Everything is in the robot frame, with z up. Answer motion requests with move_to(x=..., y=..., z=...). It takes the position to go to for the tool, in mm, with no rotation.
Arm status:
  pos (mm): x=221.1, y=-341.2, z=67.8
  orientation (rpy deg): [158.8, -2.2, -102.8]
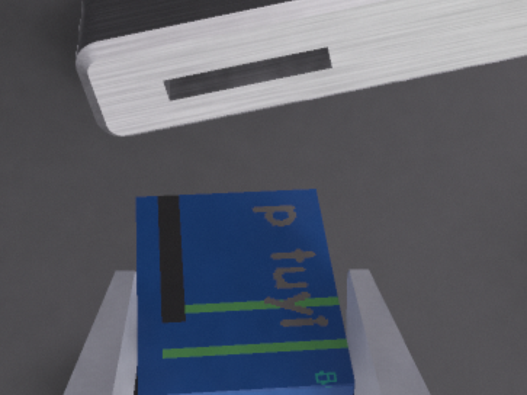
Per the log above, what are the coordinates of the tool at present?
x=221.1, y=-341.2, z=67.8
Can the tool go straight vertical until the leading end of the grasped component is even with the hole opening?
move_to(x=221.1, y=-341.2, z=38.6)
